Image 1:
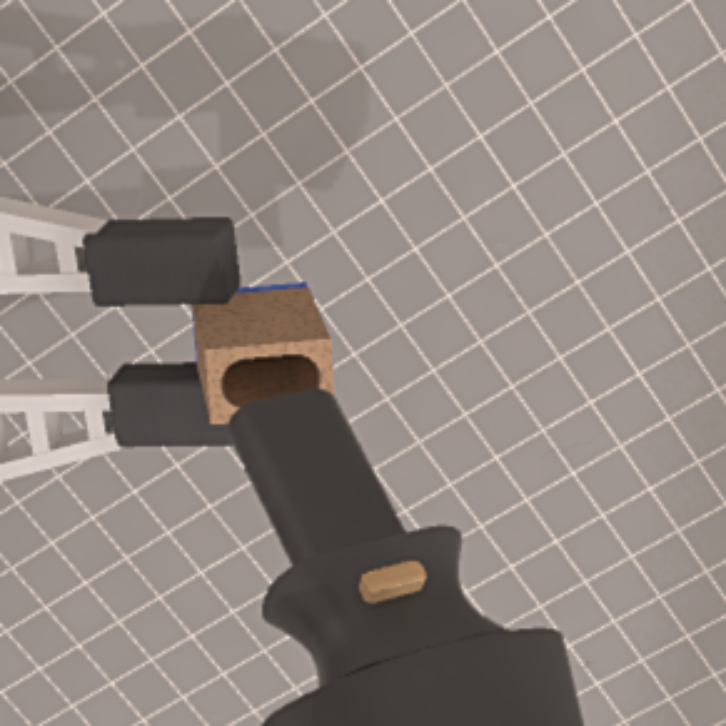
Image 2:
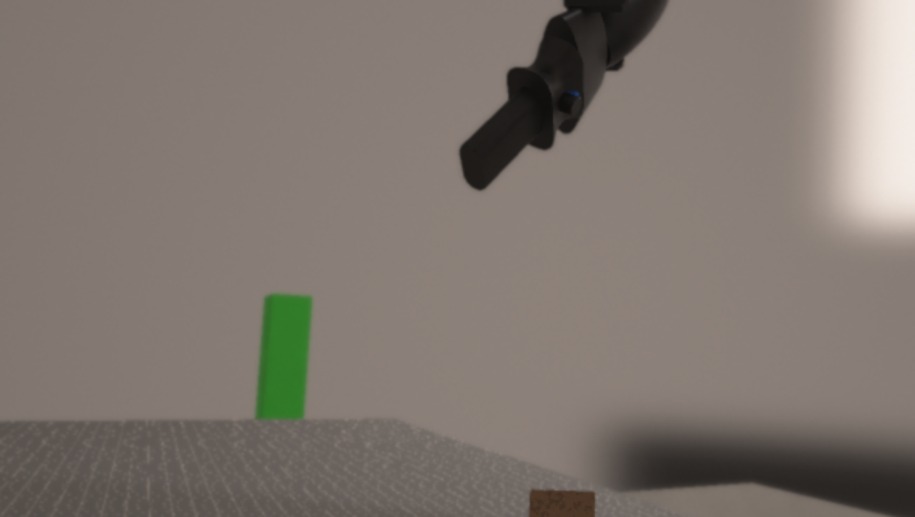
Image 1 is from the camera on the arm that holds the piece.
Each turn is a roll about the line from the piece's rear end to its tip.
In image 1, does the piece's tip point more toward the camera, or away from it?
away
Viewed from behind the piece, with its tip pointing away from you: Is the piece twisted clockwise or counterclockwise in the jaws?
clockwise
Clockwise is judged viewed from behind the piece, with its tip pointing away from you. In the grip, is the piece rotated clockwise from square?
yes
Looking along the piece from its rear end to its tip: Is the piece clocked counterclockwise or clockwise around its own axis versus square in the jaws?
clockwise
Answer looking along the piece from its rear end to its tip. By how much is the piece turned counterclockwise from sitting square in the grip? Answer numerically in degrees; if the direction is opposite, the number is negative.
-15.0
